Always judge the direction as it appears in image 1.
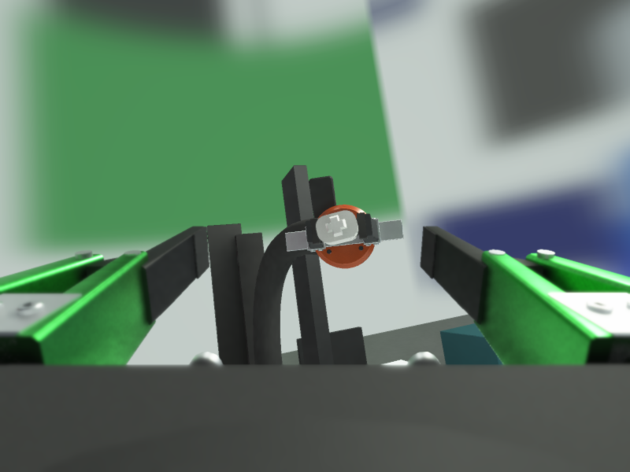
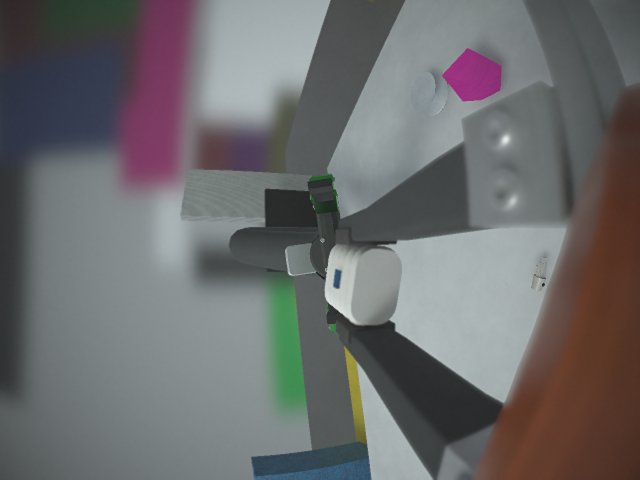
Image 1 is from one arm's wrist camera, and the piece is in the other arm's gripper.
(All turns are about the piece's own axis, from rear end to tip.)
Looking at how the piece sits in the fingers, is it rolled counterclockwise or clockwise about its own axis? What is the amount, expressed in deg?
7° counterclockwise
